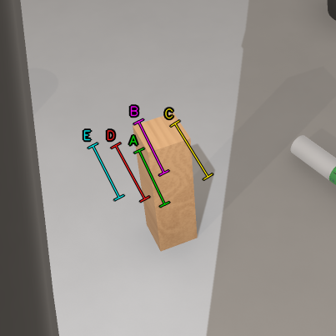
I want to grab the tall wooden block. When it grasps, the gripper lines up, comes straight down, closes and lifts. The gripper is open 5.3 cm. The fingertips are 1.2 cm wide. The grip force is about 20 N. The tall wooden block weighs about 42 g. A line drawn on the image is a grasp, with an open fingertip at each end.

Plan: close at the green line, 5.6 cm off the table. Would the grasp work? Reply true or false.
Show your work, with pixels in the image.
Open fingertips: [139, 150] and [164, 204]
Way in: clear.
The fingers overlap it by 3.9 cm from their tips.
Width at the pads: 2.7 cm
Once gripped, the pads press on it head-on.
Weight: about 42 g
Center of mass: [166, 185], 1.1 cm horizontally from the middle of where it's gripped
The pads can hold that.
Answer: true
